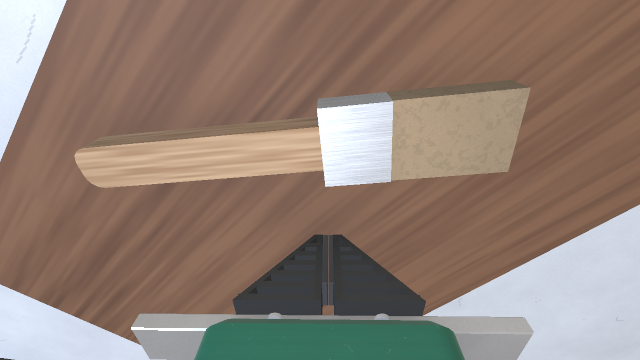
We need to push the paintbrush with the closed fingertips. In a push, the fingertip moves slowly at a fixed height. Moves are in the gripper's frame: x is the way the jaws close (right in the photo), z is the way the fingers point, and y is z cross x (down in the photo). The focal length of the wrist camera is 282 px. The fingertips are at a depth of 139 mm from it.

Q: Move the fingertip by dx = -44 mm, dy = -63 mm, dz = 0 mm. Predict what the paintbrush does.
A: It slides, and turns clockwise by about 20° (seen from above).
